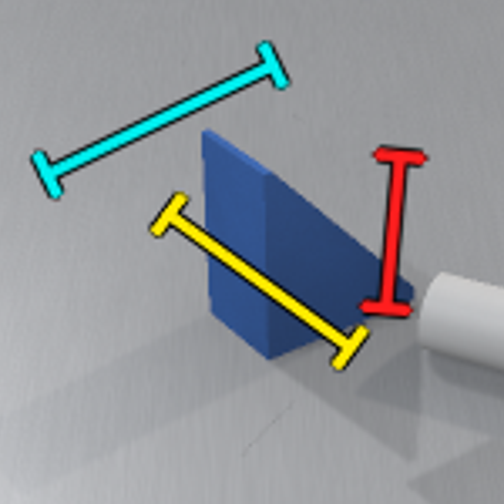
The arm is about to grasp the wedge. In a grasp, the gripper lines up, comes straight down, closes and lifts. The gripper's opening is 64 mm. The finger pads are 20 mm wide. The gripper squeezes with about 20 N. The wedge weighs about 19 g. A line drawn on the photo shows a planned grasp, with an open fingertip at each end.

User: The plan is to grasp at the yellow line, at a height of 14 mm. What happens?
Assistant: It's held firmly, and lifts cleanly.
